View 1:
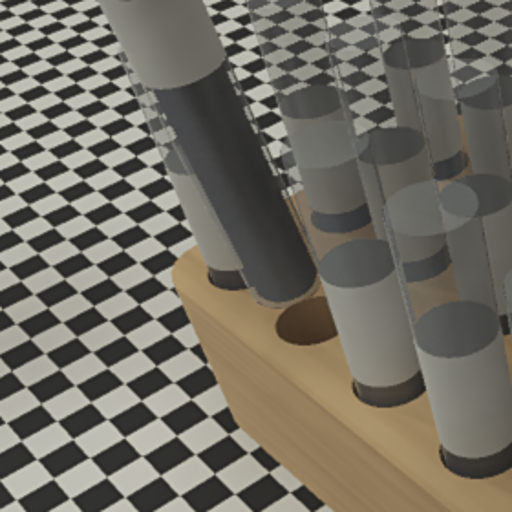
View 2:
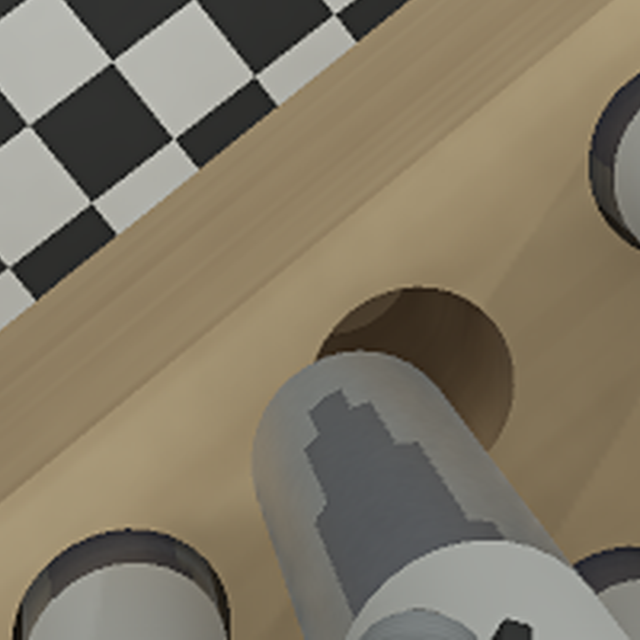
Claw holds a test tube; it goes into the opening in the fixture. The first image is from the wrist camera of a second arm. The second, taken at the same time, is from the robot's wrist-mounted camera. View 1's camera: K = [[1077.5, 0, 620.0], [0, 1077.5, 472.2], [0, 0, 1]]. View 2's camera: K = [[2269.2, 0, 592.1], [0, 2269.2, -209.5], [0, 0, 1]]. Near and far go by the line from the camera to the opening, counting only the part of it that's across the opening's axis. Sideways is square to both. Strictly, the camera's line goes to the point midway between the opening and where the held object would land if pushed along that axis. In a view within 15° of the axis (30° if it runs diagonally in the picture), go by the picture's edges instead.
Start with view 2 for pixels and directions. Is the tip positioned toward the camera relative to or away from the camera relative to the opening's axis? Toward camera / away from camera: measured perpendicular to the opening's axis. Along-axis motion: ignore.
Toward

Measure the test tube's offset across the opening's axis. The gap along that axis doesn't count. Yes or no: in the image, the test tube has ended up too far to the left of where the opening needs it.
Yes

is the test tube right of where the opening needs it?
no

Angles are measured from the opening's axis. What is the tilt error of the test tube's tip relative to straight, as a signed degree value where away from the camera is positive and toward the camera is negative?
+5°

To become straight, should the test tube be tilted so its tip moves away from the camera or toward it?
It should be tilted so its tip moves toward the camera.
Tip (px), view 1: (289, 286)
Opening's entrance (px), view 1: (313, 320)
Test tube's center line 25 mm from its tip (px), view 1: (239, 183)
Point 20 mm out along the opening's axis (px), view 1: (287, 244)
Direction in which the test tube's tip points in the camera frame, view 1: [0.14, 0.64, 0.76]
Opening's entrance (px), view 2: (412, 390)
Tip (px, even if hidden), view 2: (354, 452)
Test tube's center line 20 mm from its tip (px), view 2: (395, 530)
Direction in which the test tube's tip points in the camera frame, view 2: [-0.23, 0.03, 0.97]
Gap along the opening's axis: 14.6 mm
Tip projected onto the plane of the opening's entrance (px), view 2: (325, 389)
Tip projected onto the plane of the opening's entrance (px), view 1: (309, 341)

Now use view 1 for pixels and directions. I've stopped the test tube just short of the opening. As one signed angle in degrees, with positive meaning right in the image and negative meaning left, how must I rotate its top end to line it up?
5°
